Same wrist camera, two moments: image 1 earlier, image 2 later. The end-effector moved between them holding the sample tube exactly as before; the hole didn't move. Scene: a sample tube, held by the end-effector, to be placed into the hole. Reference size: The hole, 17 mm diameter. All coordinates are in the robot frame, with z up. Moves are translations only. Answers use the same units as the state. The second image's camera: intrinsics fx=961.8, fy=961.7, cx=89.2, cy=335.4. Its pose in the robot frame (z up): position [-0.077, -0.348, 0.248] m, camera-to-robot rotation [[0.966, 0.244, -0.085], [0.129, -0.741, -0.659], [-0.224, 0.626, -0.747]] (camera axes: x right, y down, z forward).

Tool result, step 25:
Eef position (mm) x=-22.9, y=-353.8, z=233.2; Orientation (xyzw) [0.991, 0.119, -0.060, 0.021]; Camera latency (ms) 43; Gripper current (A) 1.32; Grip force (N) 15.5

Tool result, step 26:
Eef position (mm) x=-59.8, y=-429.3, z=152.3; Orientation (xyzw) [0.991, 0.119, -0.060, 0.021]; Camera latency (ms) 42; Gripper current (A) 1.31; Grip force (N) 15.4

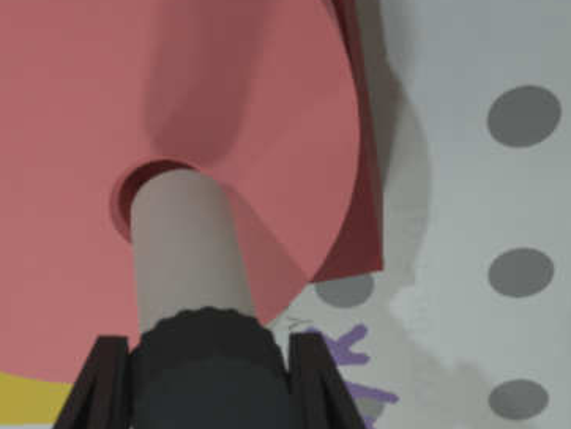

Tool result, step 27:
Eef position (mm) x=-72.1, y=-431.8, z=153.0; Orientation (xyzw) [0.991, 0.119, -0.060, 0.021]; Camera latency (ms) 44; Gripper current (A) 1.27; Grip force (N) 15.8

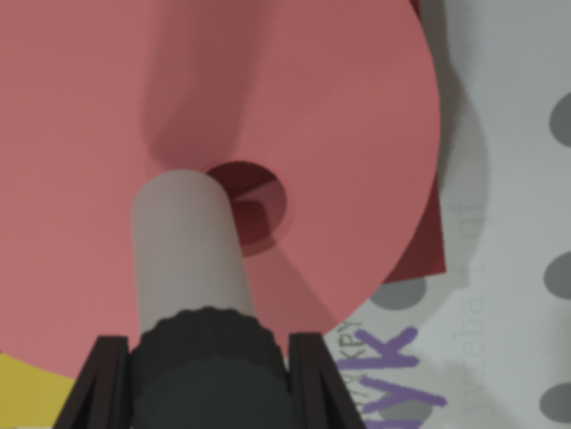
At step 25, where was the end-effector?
x=-22.9, y=-353.8, z=233.2

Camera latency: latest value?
44 ms
